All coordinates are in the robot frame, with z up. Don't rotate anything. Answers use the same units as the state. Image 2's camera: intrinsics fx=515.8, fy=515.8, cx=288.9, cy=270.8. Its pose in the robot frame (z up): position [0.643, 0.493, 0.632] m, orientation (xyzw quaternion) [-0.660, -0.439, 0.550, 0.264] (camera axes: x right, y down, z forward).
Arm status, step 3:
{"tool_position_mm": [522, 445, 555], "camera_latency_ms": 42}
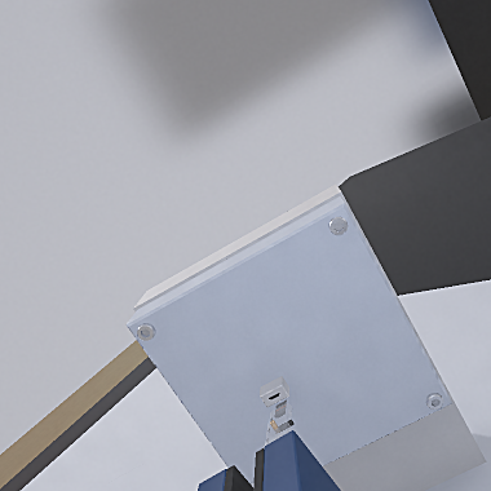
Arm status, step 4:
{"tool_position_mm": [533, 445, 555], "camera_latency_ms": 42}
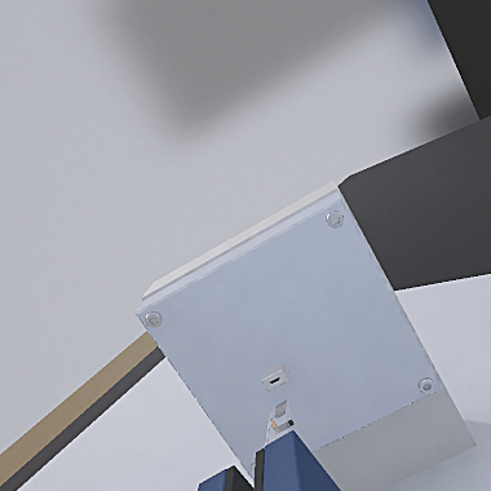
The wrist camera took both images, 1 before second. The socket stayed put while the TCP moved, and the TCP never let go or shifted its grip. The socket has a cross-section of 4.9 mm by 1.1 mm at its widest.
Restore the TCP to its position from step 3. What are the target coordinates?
[522, 445, 555]
